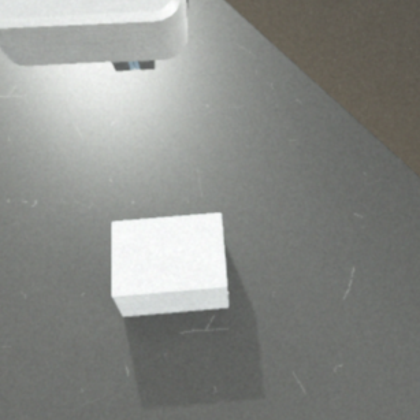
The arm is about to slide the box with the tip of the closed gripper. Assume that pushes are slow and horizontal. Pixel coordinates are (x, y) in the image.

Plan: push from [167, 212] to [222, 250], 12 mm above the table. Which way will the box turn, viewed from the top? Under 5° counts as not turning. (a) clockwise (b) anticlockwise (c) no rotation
a
